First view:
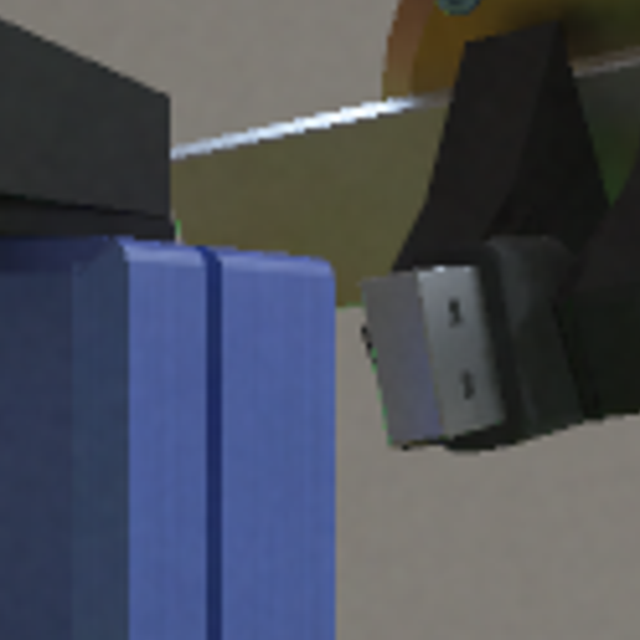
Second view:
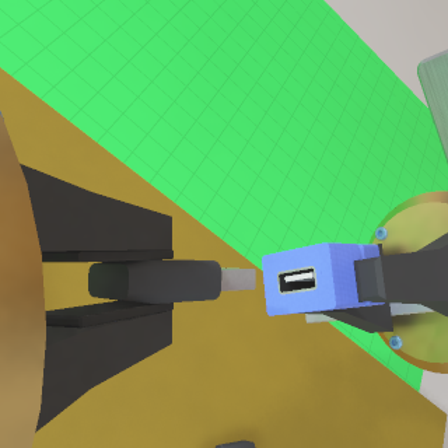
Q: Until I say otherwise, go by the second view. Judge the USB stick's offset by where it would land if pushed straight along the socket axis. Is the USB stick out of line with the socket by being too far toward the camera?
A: Yes
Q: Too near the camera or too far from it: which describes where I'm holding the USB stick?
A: Too near the camera.
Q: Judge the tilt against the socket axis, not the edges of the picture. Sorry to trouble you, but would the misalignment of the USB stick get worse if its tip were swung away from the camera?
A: Yes
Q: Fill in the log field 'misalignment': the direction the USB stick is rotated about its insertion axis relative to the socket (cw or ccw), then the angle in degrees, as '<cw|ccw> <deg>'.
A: cw 9
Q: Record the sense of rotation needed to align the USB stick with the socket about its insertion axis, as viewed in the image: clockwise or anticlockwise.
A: anticlockwise
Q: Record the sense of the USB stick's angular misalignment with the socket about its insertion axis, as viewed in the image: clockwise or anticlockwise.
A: clockwise
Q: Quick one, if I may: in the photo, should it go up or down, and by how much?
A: Down, 1.0 mm
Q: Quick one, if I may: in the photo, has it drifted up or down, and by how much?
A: Up, 1.0 mm
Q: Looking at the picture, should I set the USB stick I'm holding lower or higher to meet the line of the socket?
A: lower
